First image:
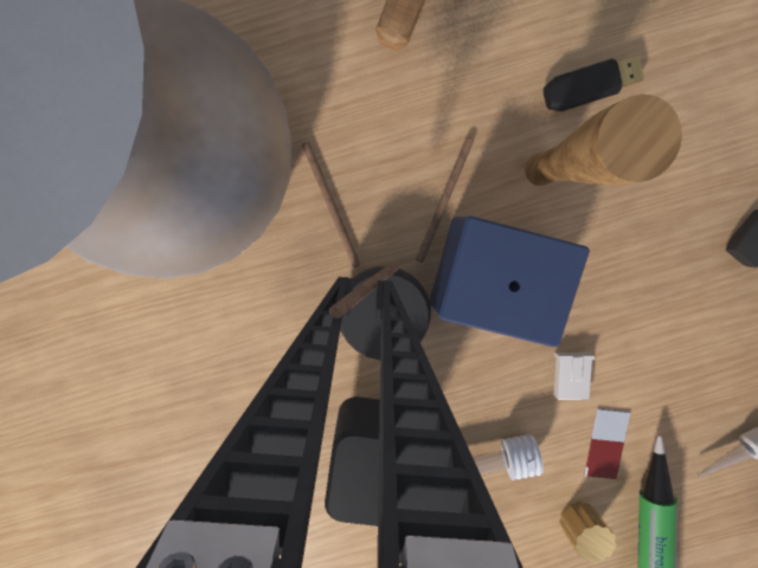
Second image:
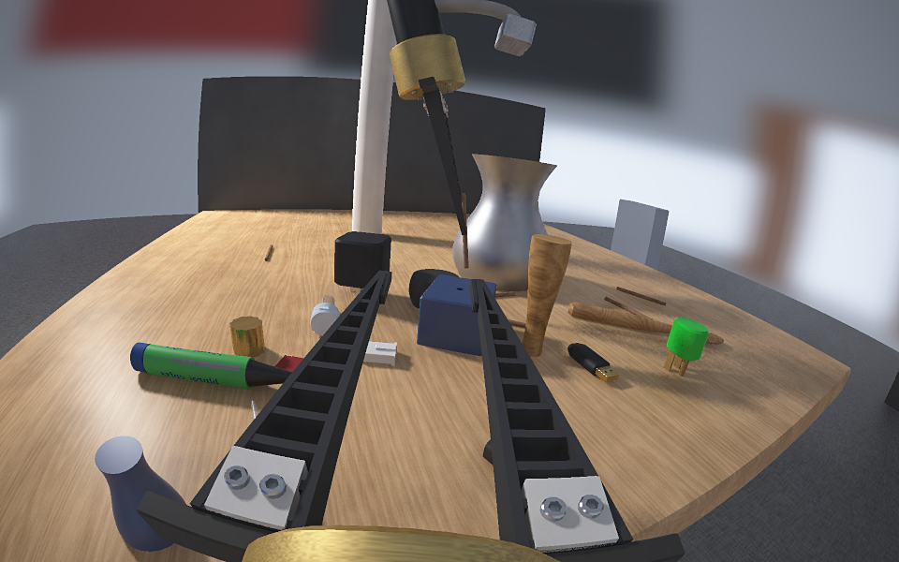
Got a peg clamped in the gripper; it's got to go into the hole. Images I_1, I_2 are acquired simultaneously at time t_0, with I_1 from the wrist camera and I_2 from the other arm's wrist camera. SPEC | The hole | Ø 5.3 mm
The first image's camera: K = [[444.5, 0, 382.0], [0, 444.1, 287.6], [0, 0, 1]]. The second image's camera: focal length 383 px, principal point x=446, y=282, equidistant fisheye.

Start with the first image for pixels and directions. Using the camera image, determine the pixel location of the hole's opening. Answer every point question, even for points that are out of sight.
x=514, y=286
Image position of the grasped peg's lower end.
x=394, y=266
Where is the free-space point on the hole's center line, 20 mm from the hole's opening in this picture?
x=530, y=293
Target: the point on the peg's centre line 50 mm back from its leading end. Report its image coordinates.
x=354, y=297
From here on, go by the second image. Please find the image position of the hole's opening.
x=460, y=289
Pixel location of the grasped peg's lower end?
x=466, y=268
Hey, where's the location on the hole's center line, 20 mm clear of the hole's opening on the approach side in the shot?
x=463, y=262
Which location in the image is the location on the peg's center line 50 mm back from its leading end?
x=463, y=211
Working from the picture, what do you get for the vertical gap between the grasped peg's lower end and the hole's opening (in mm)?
0.7 mm
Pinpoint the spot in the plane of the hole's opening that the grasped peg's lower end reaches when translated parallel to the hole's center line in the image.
x=466, y=269
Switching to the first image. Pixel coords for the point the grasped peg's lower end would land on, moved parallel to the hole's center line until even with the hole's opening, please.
x=394, y=266
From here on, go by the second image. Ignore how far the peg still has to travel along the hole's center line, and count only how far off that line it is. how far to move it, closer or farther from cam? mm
closer, 54.2 mm
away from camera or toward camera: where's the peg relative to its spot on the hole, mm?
away from camera, 54.2 mm
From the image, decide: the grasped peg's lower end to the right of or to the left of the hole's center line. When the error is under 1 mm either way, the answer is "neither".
Right
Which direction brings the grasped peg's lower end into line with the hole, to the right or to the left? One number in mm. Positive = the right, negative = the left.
-3.0
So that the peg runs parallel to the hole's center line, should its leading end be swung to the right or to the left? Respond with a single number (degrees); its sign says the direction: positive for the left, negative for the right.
9
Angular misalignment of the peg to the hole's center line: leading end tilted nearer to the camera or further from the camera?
Nearer
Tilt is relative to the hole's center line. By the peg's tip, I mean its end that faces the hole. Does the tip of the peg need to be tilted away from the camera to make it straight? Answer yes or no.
yes
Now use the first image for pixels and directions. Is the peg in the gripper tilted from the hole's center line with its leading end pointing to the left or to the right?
Right
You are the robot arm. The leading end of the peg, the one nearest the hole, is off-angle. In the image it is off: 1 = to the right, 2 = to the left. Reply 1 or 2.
1
